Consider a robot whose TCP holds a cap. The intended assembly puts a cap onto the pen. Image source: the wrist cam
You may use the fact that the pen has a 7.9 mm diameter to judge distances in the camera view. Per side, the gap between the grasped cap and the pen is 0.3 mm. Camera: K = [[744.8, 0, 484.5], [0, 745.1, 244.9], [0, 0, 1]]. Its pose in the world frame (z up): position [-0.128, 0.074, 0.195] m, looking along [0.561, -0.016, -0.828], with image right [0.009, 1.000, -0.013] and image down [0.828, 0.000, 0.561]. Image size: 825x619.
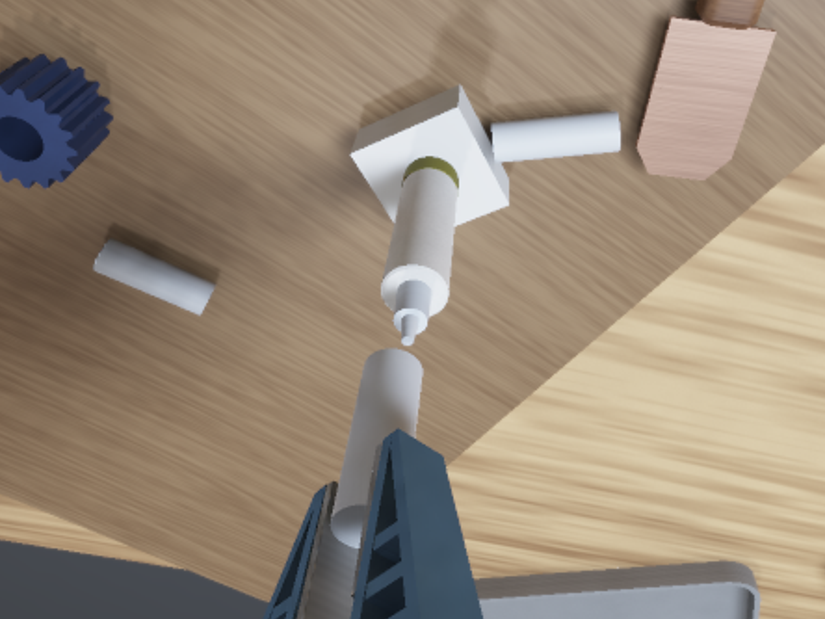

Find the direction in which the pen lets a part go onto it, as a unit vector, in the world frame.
[0.00, 0.00, -1.00]
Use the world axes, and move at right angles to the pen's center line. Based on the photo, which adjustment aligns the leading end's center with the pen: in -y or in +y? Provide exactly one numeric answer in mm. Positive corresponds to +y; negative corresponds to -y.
1.8
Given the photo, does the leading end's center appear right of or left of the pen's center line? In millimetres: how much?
left, 1.9 mm
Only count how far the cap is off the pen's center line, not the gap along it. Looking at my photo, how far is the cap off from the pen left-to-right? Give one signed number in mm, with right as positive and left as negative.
-1.9 mm
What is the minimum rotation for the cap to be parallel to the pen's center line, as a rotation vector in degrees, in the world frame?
[0, 0, 0]
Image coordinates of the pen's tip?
(407, 341)
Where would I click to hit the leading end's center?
(393, 369)
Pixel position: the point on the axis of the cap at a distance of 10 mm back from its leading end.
(386, 408)
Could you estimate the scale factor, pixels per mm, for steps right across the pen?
5.0
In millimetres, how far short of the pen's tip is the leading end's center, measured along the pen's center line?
8.8 mm
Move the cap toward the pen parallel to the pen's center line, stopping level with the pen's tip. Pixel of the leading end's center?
(398, 338)
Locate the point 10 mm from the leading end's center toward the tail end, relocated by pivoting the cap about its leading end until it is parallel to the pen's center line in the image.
(387, 408)
